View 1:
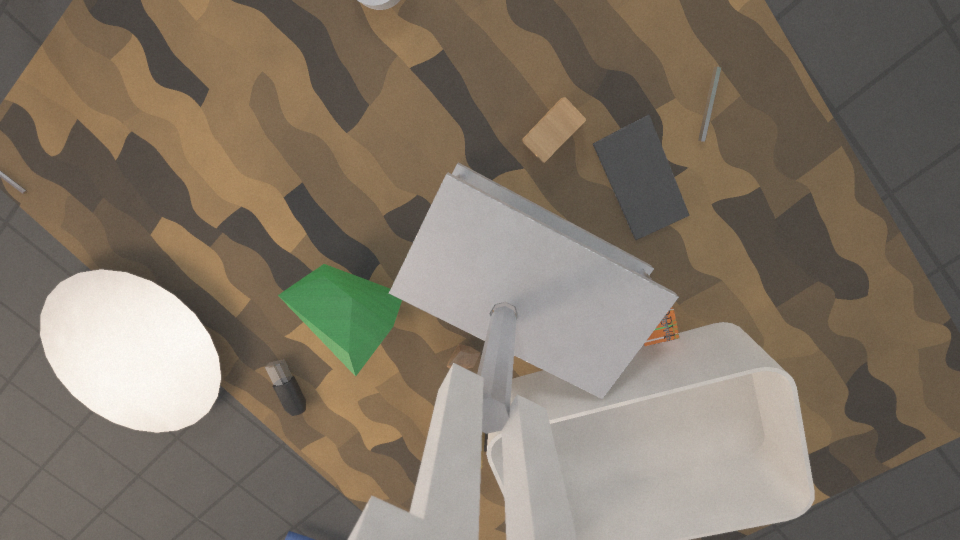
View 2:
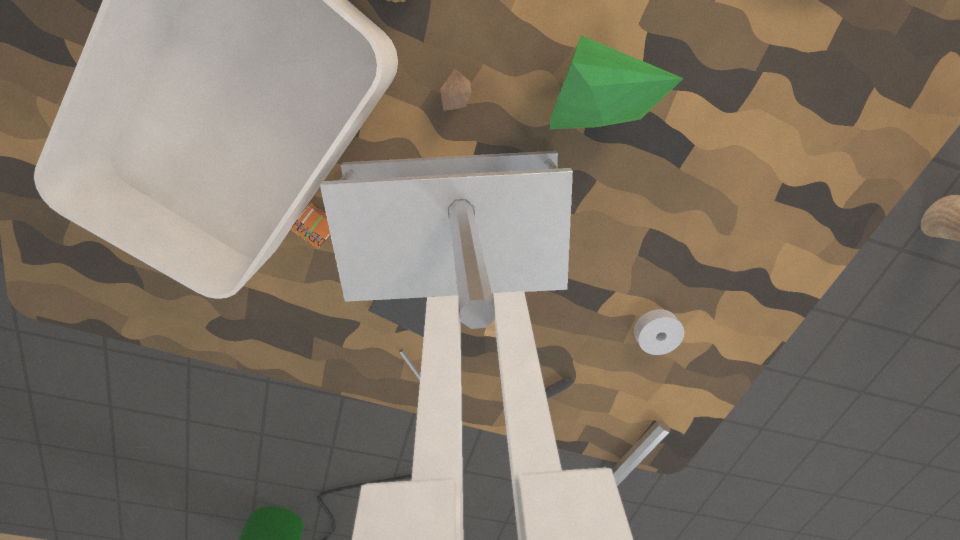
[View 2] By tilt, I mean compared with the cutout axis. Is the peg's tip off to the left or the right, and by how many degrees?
The left, 5°
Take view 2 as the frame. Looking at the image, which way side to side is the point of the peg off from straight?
Left
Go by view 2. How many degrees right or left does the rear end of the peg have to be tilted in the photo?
5° left.
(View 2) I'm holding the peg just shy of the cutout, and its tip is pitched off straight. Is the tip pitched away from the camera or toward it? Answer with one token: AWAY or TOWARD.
TOWARD
